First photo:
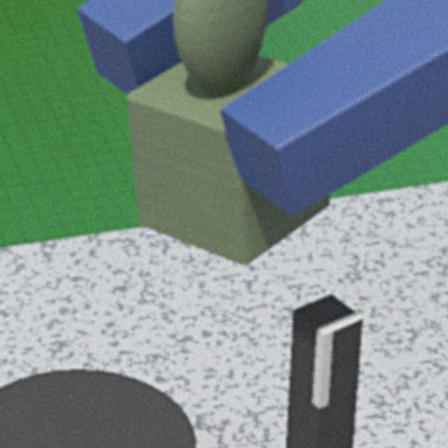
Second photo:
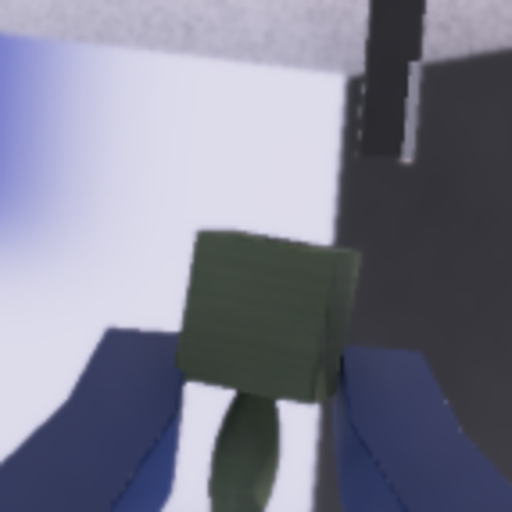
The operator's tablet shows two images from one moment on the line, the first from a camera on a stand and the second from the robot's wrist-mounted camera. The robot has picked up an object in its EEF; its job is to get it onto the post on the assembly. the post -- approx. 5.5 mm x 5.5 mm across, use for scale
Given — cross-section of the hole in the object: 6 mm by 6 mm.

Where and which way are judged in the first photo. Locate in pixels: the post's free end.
(328, 313)

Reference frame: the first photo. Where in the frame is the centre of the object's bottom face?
(235, 215)

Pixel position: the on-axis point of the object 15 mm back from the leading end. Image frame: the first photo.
(226, 94)

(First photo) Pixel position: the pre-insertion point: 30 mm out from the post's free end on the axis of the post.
(343, 75)

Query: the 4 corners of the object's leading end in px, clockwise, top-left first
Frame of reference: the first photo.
(134, 225), (225, 165), (335, 204), (246, 269)

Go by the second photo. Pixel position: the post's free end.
(384, 157)

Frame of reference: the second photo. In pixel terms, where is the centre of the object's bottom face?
(281, 240)

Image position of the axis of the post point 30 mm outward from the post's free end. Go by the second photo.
(362, 443)

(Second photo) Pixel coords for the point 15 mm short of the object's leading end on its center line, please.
(258, 377)

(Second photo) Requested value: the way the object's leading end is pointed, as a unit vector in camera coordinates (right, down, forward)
[0.16, -0.99, -0.03]

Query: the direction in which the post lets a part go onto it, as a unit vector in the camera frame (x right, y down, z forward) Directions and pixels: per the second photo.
[0.08, -1.00, 0.02]

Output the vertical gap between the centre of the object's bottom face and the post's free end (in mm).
9.5

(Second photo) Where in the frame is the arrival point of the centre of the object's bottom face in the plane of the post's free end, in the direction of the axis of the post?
(288, 152)

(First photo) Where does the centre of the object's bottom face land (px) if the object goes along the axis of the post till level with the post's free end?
(232, 286)

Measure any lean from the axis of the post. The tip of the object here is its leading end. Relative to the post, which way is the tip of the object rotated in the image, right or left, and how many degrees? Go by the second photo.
Right, 4.7 degrees

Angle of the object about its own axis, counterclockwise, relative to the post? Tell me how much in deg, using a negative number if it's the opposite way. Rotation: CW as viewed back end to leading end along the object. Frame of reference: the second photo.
14.3

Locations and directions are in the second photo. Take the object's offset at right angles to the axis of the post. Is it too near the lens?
No

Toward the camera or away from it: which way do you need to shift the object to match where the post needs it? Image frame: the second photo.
Toward

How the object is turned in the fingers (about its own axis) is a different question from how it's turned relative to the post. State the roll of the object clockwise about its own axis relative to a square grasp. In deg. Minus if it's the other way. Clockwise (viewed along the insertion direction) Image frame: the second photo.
-14.4

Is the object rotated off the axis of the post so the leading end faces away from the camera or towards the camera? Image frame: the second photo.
towards

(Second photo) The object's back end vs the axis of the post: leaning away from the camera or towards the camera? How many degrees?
2.6° away
